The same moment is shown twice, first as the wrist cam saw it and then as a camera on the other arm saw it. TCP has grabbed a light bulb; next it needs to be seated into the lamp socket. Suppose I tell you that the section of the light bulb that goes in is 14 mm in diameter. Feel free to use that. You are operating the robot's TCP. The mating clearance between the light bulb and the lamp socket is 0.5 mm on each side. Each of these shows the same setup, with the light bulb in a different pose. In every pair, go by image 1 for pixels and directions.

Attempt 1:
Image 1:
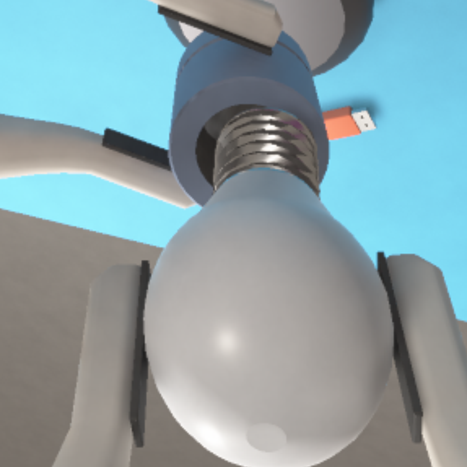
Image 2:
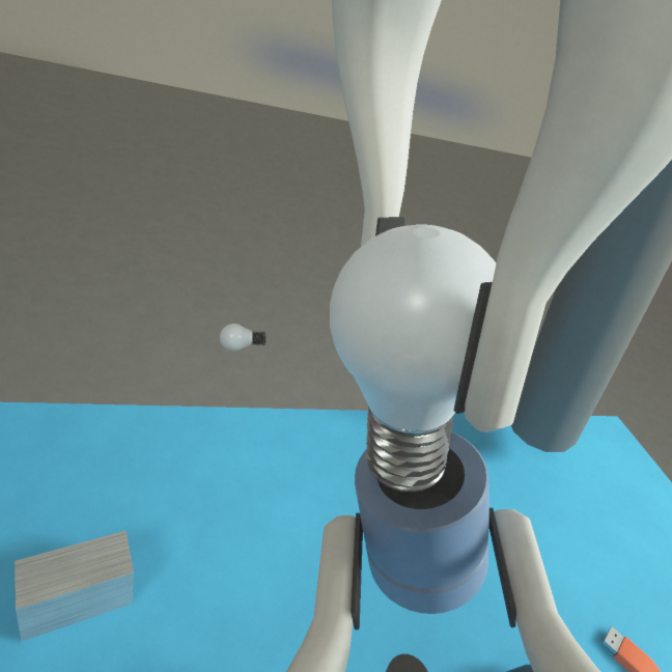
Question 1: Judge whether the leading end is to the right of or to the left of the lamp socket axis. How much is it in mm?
Right, 3 mm

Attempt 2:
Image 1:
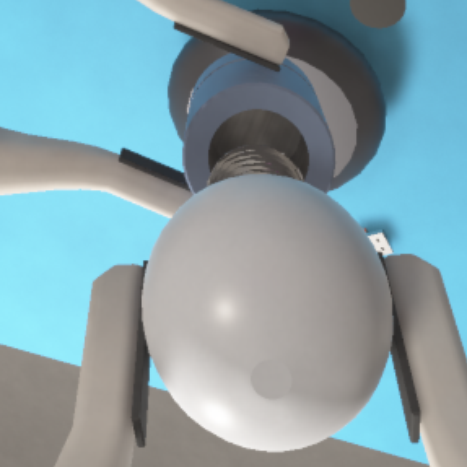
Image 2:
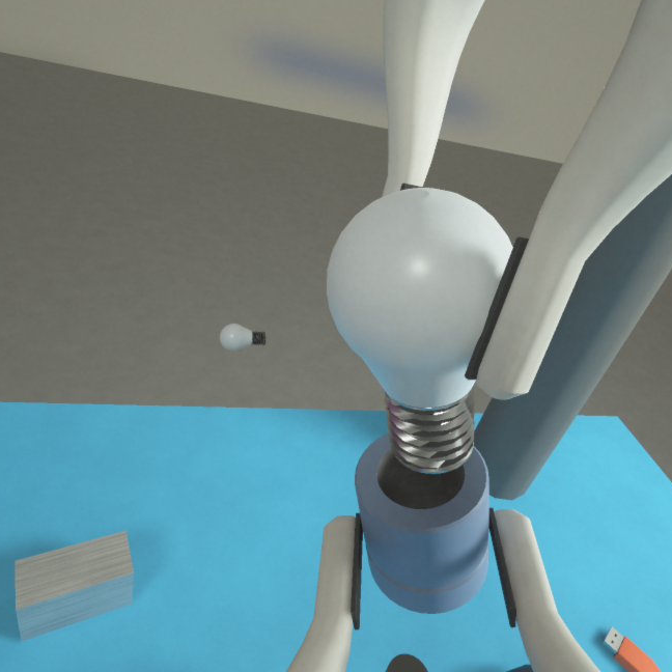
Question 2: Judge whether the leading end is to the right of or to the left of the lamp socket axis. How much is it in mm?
Left, 1 mm
